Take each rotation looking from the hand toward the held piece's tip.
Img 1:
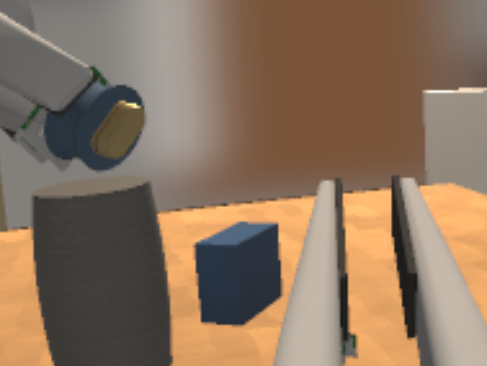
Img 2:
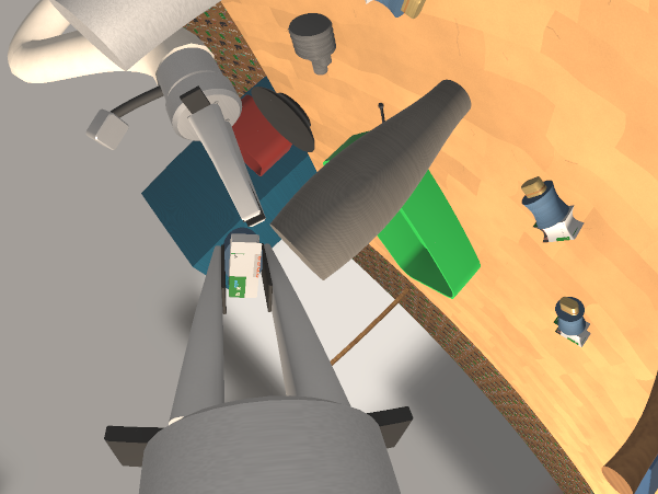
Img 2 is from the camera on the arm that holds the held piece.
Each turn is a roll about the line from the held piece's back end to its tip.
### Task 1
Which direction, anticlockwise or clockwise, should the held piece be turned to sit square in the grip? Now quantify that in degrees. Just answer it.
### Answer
5 deg anticlockwise

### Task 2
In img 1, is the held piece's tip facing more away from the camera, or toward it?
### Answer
Toward

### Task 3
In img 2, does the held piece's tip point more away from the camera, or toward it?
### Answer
Away

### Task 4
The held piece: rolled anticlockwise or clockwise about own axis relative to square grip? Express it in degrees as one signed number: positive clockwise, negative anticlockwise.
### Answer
5
